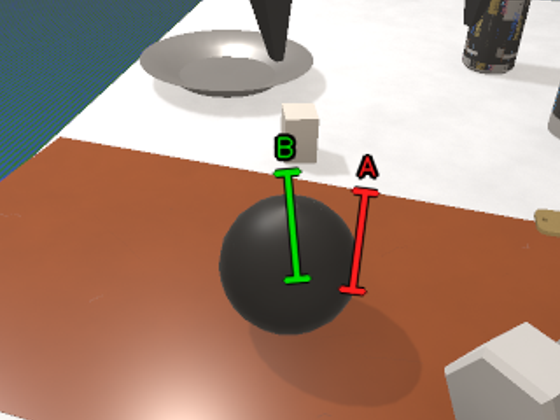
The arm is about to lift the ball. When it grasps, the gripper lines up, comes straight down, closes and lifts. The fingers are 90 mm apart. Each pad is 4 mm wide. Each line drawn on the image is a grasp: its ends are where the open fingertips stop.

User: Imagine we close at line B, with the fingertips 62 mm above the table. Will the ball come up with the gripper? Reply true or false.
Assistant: false
